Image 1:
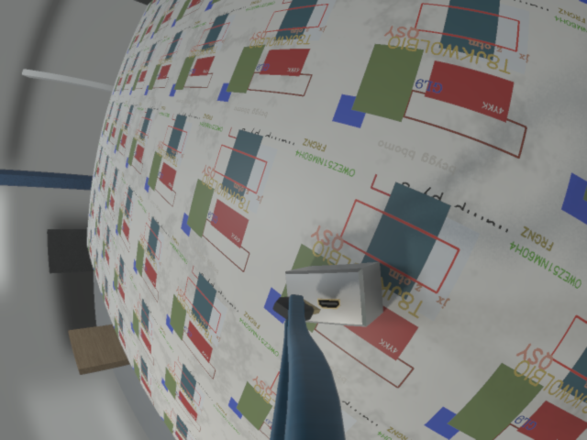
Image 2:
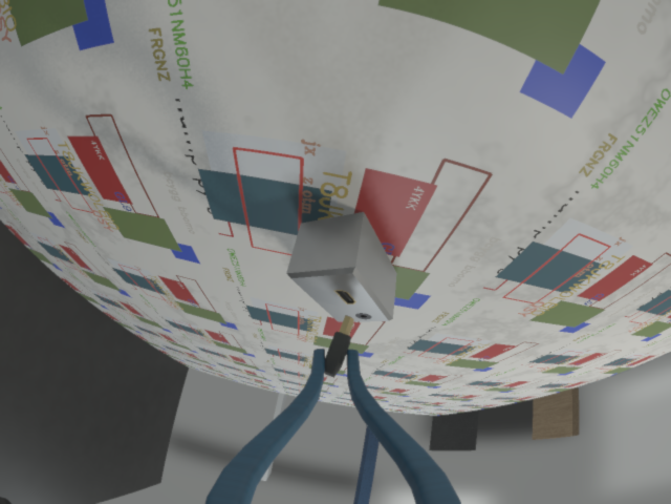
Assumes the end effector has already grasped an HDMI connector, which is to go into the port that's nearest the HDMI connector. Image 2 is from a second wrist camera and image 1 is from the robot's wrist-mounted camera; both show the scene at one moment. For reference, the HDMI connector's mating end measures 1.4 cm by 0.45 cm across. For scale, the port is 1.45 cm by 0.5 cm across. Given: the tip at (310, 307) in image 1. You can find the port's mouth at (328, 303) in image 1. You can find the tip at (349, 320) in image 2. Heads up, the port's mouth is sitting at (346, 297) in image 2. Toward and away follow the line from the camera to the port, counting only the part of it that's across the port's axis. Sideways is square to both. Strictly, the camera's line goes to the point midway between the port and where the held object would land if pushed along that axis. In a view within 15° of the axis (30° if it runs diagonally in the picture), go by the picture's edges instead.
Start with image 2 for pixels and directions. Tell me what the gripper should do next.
Swing the HDMI connector's back end 10.6° right and 2.4° towards the camera, pivoting on its tip. Turn it 26.1° counterclockwise, as seen from its back end. Move the HDMI connector 3.2 mm left and 6.4 mm towards the camera. Then guide it straight in.

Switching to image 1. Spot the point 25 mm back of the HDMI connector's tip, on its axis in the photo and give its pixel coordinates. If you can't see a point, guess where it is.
(284, 309)

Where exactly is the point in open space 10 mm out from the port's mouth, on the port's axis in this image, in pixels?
(319, 308)

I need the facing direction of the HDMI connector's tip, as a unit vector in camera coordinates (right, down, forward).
[0.58, 0.20, 0.79]

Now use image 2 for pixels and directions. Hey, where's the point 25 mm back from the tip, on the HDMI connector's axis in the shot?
(331, 368)

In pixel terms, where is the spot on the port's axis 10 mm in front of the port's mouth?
(343, 316)

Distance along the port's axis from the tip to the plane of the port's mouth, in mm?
9.2 mm

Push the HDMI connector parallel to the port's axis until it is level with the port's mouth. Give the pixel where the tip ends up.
(352, 303)

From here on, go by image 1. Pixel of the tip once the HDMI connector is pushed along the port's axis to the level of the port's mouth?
(318, 303)
